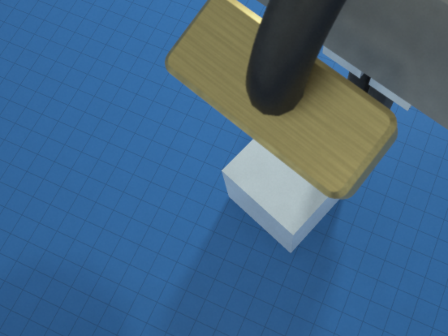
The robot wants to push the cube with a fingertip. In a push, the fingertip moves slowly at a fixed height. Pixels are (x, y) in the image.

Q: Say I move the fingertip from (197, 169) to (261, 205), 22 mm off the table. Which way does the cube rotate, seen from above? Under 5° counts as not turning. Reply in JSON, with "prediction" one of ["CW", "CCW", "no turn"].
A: {"prediction": "CCW"}
